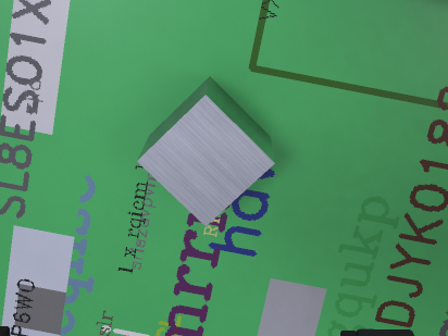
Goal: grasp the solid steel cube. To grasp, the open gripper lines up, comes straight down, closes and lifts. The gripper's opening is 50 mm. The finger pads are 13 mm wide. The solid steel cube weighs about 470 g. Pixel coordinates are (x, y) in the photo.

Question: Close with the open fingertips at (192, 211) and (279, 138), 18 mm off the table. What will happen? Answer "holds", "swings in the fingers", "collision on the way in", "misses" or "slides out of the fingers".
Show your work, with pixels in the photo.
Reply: Way in: clear.
The fingers overlap it by 21 mm from their tips.
Width at the pads: 38 mm
Once gripped, the pads press on it head-on.
Weight: about 470 g
Center of mass: (207, 148), 17 mm horizontally from the middle of where it's gripped
The pads can hold that.
Answer: holds
